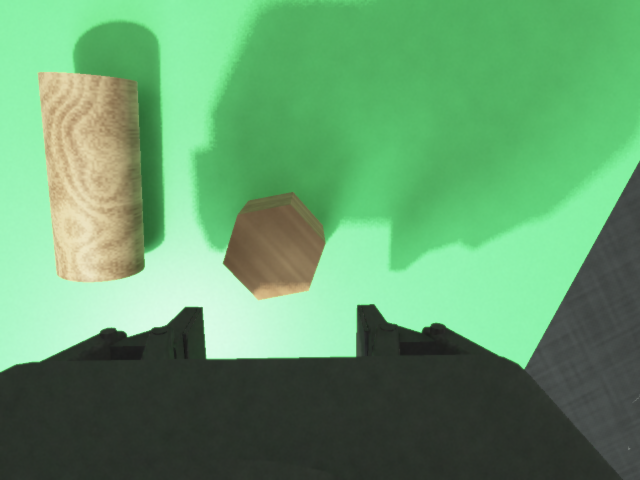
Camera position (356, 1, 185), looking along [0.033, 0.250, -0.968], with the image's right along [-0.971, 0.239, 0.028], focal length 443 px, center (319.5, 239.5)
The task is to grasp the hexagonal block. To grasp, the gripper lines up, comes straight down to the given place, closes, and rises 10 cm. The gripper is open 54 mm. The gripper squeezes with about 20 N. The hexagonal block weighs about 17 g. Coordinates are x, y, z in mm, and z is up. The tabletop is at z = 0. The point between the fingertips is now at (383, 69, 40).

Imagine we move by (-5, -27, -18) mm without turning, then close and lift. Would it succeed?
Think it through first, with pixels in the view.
Open fingertips: (207, 248) and (349, 246)
Their height above the table: 22 mm
Way in: clear.
The fingers overlap it by 9 mm from their tips.
Width at the pads: 36 mm
Once gripped, the pads press on it head-on.
Weight: about 17 g
Center of mass: (276, 242), 0 mm horizontally from the middle of where it's gripped
The pads can hold that.
Answer: Yes.

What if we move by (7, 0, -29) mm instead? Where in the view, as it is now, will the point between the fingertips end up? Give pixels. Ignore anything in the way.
(267, 306)
